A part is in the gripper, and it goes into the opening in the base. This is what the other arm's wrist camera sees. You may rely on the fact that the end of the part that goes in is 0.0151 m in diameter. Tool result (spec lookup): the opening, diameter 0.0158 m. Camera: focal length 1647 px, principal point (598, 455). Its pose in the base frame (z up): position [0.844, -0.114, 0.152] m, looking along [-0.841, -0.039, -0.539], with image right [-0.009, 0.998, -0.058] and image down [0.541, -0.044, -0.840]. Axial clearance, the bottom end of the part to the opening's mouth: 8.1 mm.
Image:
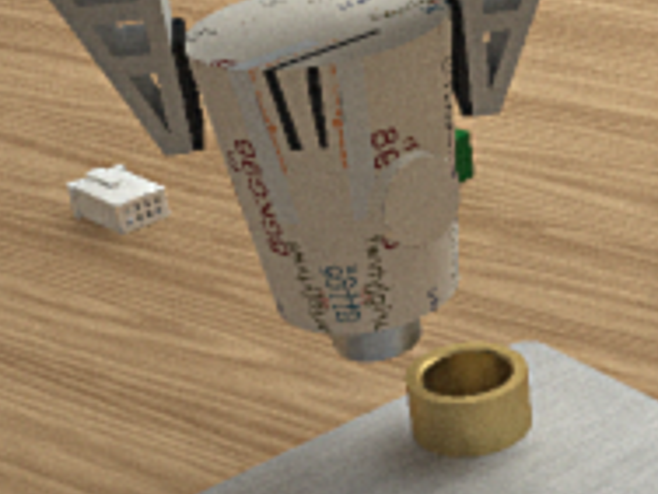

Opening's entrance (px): (466, 371)
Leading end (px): (378, 340)
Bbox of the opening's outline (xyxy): [420, 349, 512, 395]
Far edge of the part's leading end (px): (376, 321)
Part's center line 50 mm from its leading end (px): (322, 52)
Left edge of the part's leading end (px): (335, 347)
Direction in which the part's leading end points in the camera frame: [0.09, 0.83, 0.54]
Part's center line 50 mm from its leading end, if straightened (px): (335, 51)
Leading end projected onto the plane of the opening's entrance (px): (384, 382)

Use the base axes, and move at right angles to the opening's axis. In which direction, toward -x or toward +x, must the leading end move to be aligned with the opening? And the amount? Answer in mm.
-x, 2.4 mm

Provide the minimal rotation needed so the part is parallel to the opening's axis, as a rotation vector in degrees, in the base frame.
[-2, 0, 0]

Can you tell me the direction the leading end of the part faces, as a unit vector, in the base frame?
[-0.01, 0.04, -1.00]

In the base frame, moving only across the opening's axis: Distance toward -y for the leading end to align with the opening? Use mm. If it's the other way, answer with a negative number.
-13.9

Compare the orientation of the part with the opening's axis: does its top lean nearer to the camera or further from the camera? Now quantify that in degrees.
0.0 degrees

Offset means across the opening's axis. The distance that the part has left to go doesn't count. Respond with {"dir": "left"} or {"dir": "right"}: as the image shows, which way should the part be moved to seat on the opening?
{"dir": "right"}

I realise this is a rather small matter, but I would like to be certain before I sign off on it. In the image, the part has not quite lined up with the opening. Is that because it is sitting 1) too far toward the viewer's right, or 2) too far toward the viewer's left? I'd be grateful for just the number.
2
